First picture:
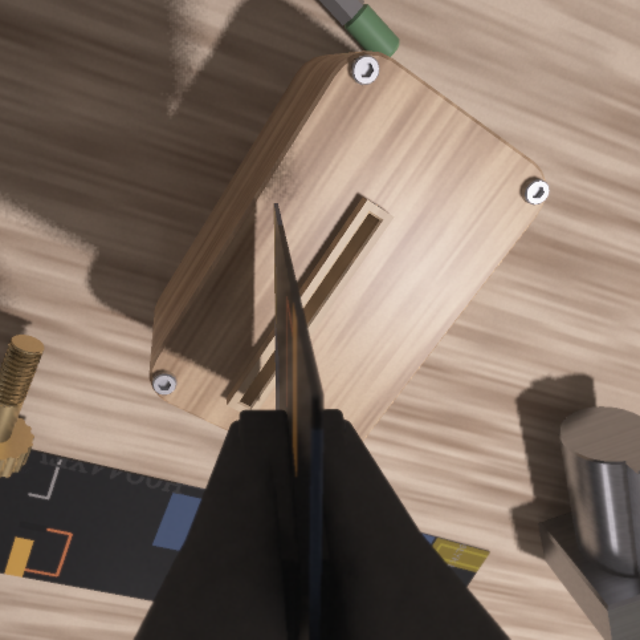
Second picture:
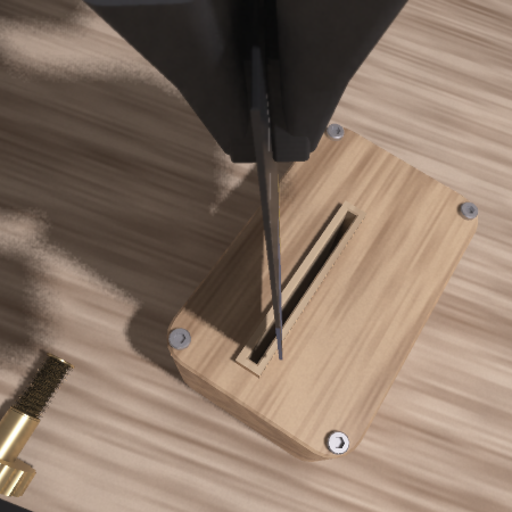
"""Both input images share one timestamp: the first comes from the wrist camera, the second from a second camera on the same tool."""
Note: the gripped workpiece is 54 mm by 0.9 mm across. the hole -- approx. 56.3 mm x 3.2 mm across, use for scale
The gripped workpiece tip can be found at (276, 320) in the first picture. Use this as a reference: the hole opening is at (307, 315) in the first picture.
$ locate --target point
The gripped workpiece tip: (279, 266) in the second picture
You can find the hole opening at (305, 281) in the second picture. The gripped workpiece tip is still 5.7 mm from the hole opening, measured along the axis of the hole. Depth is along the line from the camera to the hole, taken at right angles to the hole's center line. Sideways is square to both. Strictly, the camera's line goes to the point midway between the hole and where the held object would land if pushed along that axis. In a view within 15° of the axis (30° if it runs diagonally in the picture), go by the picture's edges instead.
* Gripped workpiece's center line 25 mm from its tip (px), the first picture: (281, 368)
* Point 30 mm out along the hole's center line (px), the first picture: (340, 379)
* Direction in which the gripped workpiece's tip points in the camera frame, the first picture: [0.03, -0.28, 0.96]
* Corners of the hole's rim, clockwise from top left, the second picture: (348, 209), (357, 214), (257, 364), (247, 357)
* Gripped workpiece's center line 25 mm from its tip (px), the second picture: (275, 217)
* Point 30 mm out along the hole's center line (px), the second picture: (324, 233)
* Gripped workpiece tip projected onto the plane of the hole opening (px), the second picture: (277, 274)
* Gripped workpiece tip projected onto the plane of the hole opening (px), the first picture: (272, 310)
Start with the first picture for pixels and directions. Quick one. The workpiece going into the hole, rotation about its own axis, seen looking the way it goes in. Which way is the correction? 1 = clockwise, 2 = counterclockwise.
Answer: 1
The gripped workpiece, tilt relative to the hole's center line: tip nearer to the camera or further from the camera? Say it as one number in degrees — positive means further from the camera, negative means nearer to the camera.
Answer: 6
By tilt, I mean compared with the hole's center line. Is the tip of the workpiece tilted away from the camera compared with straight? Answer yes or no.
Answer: yes
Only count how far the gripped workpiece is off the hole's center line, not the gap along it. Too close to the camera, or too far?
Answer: Too close.
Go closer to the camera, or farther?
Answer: Farther.
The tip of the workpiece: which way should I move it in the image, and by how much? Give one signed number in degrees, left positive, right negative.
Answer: 5°
